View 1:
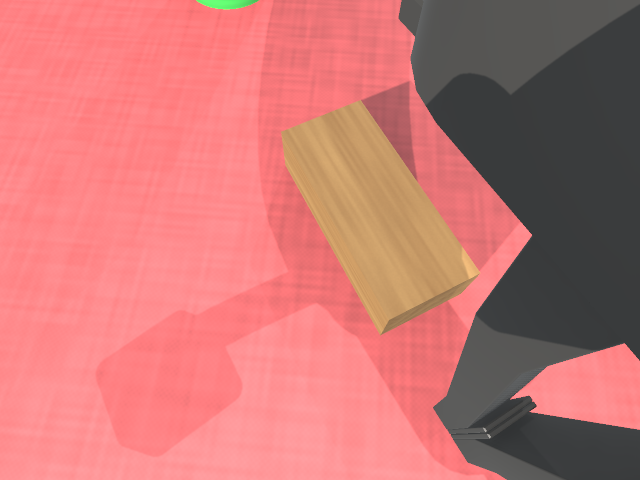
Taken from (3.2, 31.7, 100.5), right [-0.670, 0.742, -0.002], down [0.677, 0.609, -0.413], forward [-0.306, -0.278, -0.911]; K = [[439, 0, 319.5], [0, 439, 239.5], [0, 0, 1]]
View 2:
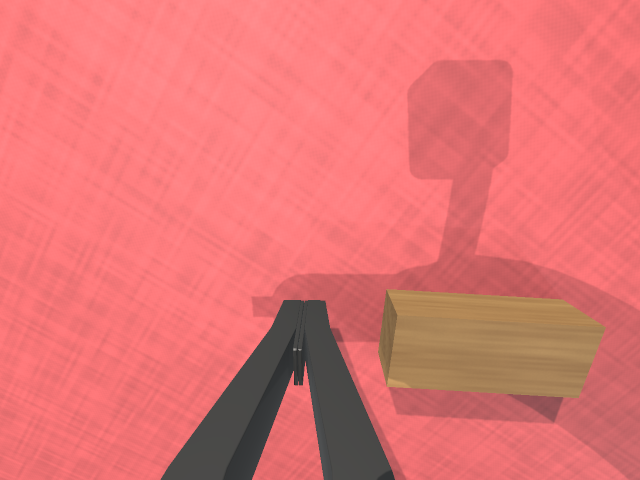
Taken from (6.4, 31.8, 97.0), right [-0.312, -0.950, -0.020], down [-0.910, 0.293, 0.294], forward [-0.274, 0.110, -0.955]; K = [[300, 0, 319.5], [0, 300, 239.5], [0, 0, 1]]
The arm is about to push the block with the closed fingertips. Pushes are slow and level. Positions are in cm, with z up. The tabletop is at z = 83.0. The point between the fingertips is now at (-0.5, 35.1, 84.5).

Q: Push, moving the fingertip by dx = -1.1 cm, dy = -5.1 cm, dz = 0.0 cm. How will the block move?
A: It slides, and turns clockwise by about 10° (seen from above).
